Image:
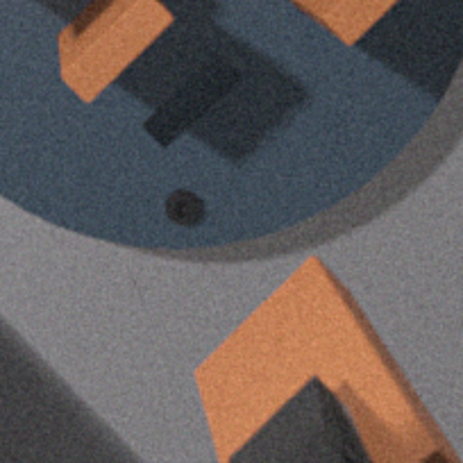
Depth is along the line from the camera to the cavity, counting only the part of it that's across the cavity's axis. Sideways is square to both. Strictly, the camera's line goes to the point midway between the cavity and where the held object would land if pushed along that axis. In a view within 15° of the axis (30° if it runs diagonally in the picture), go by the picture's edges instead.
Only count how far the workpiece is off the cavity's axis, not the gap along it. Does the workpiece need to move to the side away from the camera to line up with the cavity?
No
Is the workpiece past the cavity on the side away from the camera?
Yes
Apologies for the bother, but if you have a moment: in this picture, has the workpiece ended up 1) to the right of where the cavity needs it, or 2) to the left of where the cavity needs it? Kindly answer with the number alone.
2
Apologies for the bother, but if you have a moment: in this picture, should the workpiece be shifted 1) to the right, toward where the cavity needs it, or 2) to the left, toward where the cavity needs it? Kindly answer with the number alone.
1
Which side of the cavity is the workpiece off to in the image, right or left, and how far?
Left, 4 mm
